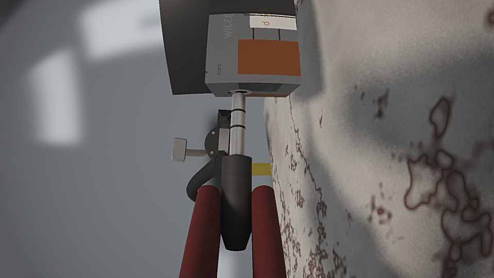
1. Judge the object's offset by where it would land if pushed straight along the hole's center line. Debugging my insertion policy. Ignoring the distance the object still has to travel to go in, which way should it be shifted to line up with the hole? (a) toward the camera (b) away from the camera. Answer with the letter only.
b
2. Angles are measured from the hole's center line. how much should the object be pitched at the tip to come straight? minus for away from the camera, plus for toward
+20.5°
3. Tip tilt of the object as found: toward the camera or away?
As found, the tip is tilted 20.5° away from the camera.
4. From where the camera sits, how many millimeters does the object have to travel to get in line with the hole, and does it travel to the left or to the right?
1.2 mm, to the right
